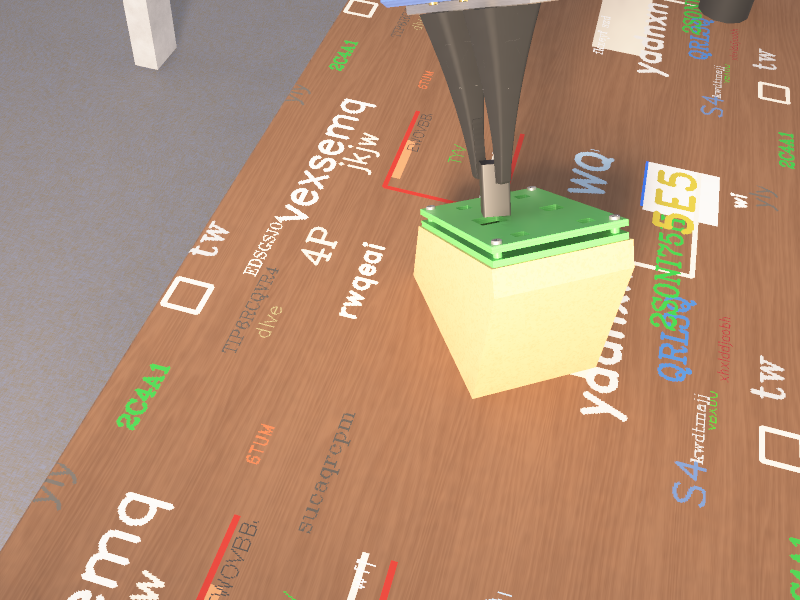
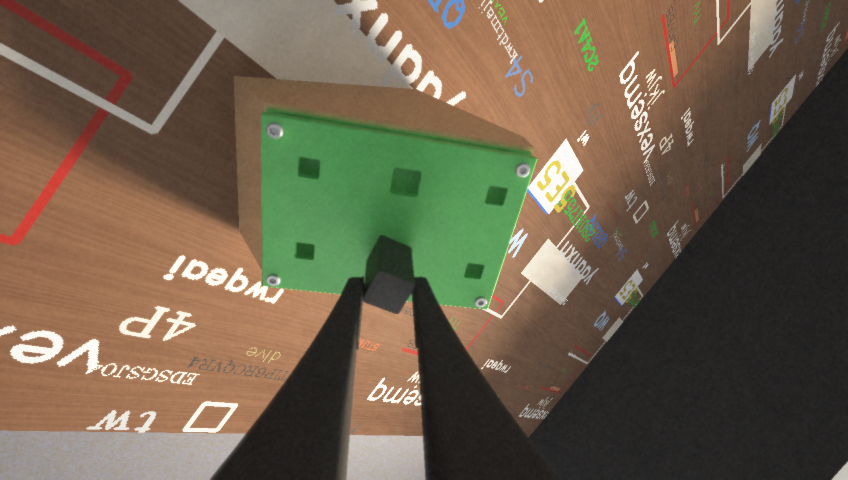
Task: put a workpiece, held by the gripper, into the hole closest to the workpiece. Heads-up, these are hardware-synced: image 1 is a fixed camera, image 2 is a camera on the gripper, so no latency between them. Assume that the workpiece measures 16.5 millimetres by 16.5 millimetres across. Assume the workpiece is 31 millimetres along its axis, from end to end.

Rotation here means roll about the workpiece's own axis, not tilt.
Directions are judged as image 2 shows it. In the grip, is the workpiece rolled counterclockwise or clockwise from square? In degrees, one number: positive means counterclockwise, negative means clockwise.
-25.5
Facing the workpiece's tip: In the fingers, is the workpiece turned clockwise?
No
